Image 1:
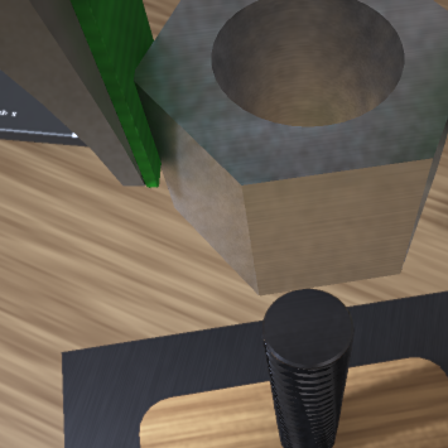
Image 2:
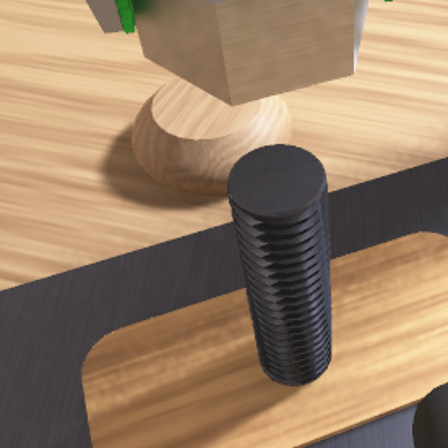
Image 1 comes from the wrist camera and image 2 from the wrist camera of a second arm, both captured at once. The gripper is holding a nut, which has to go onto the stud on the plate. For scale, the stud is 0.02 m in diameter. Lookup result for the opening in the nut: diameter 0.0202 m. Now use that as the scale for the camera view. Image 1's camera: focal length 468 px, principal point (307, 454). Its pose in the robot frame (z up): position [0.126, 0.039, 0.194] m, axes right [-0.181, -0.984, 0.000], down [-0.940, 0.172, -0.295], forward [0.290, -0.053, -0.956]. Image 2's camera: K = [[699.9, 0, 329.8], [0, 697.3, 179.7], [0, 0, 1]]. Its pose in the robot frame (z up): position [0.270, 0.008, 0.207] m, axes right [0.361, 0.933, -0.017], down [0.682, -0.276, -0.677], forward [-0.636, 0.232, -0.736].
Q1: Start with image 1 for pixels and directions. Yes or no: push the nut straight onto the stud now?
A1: Yes. It's lined up and straight, so guide it straight on.
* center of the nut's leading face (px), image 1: (307, 190)
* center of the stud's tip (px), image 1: (307, 325)
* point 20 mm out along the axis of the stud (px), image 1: (307, 259)
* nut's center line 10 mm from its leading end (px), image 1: (307, 120)
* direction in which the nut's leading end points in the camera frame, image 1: [0.00, 0.30, 0.96]
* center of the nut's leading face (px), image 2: (260, 31)
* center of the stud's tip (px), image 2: (276, 176)
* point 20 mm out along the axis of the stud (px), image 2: (268, 98)
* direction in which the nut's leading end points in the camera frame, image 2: [0.02, 0.68, 0.74]
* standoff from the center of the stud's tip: 33.9 mm
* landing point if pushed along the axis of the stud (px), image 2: (276, 176)
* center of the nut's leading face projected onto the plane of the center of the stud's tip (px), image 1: (307, 326)
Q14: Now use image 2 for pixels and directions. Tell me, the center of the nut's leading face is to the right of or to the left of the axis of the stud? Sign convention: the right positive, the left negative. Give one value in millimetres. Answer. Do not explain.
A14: 0.0
